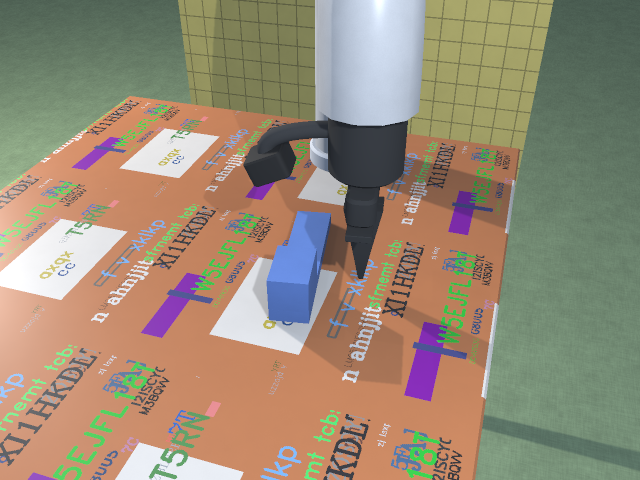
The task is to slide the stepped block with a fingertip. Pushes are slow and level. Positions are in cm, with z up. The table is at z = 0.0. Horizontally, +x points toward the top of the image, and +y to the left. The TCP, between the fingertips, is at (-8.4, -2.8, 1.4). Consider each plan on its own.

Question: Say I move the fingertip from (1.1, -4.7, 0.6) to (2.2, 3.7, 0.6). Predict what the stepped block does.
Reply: It slides, and turns counterclockwise by about 20° (seen from above).

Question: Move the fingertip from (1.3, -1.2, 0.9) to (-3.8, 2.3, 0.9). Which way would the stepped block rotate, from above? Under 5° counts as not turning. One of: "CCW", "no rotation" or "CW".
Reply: CCW

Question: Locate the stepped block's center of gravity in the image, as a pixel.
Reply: (298, 268)

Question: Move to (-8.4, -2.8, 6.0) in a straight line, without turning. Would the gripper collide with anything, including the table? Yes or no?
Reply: No

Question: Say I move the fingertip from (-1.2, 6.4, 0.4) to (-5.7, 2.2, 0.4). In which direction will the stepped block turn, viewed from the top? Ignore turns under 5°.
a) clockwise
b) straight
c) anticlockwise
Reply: a

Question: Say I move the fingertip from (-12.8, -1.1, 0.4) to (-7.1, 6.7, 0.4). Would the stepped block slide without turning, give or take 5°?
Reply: No

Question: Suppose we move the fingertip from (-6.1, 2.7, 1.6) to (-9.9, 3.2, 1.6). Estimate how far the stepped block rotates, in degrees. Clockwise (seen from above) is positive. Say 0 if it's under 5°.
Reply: 0

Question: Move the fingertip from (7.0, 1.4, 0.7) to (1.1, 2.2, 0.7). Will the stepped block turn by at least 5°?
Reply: No

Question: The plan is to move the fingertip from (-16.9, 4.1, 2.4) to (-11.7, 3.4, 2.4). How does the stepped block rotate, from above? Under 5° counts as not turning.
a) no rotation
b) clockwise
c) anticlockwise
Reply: a

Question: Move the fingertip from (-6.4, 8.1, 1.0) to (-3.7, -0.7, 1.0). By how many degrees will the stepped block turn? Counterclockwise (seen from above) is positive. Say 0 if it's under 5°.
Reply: -36
